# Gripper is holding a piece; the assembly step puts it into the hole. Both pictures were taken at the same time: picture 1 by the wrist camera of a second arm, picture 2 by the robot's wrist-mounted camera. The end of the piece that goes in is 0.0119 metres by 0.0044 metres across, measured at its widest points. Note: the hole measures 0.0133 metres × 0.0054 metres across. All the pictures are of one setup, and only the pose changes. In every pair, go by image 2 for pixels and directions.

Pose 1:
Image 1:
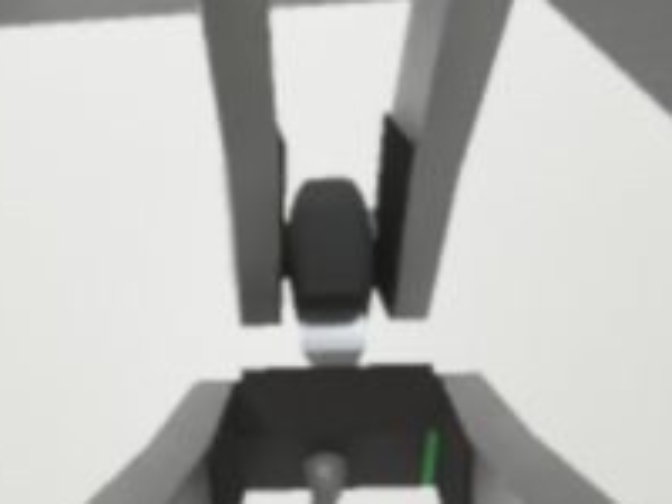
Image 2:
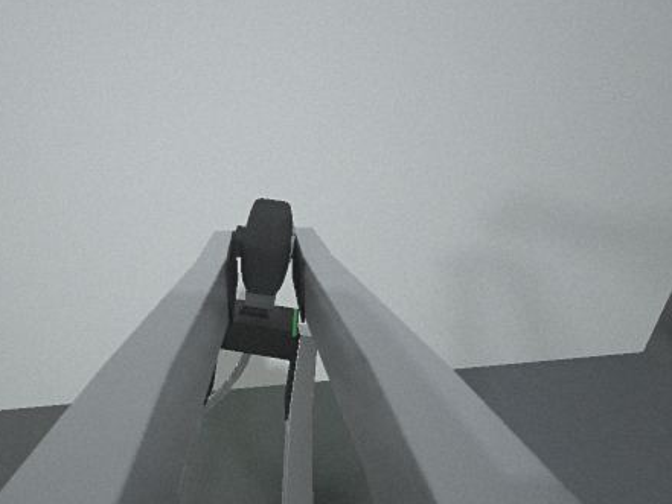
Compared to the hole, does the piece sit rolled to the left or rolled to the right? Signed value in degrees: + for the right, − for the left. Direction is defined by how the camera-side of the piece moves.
0

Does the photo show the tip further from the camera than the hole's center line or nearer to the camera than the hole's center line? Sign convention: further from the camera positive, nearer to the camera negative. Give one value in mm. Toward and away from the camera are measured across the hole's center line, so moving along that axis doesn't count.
-1

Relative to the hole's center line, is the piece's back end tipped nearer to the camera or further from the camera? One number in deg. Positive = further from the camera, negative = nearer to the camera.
-2

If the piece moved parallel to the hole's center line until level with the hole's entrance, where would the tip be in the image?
[258, 315]

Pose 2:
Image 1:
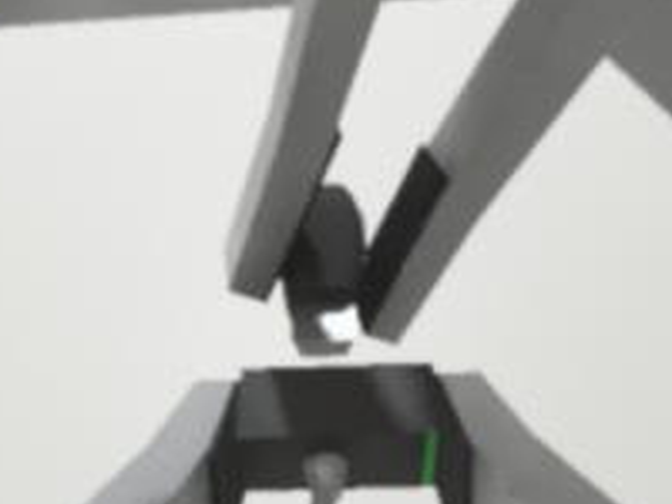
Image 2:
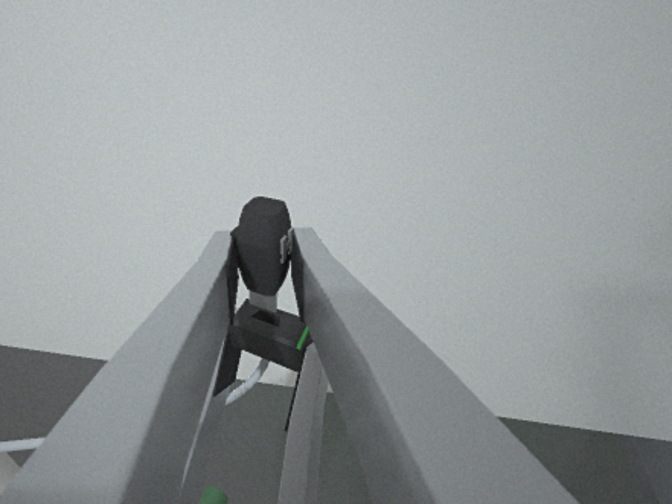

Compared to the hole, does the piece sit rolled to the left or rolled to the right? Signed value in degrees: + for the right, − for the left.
0

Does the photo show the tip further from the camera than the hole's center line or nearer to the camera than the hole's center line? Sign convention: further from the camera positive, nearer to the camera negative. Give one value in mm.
-1

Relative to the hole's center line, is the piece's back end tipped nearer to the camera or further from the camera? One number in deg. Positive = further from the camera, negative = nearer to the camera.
3

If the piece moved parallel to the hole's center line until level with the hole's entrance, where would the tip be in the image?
[265, 320]
